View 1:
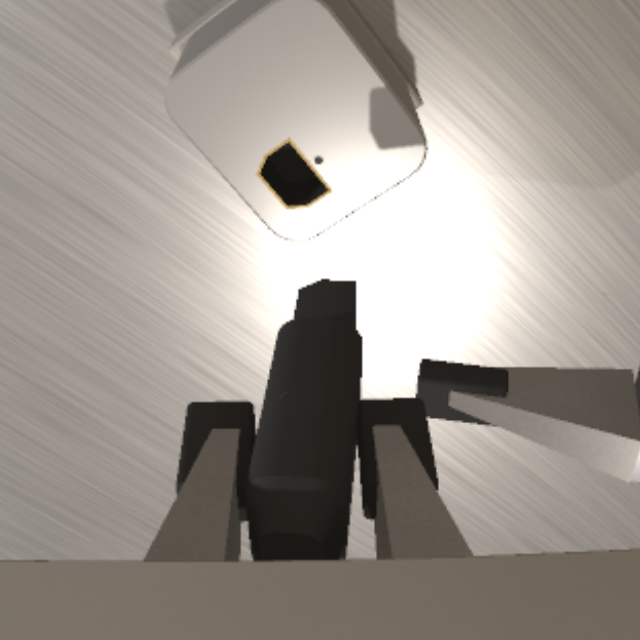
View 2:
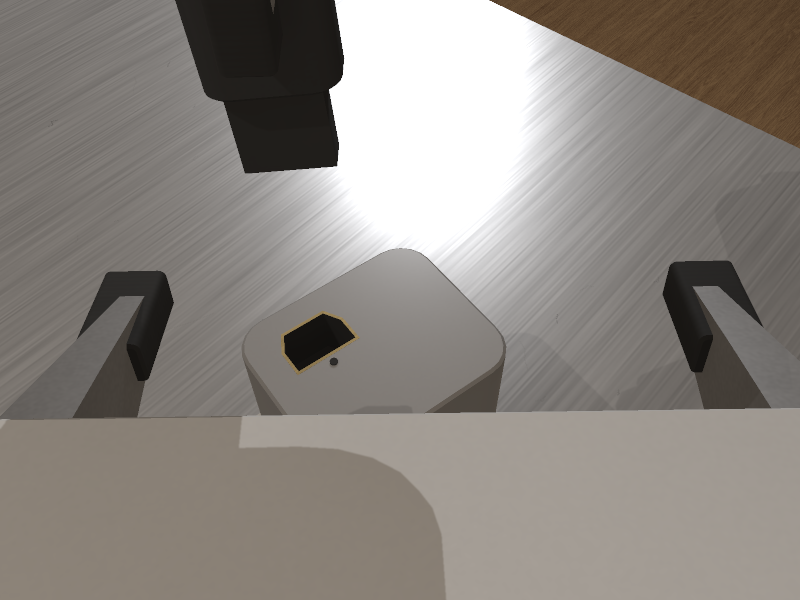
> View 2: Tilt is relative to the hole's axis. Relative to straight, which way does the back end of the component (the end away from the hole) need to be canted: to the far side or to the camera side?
Camera side
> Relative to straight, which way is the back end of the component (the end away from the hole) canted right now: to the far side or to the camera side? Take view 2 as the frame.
Far side
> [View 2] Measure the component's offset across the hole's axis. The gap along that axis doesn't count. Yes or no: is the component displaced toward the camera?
Yes
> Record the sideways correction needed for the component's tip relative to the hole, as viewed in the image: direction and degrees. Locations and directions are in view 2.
Left, 4°
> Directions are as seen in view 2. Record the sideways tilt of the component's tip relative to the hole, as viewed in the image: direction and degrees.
Right, 4°
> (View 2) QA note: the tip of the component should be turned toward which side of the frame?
Left
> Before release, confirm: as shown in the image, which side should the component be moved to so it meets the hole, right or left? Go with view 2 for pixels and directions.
Left
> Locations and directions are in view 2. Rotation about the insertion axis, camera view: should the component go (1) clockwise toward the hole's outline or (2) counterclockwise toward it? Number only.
2
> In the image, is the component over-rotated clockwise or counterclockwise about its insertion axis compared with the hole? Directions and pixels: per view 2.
clockwise
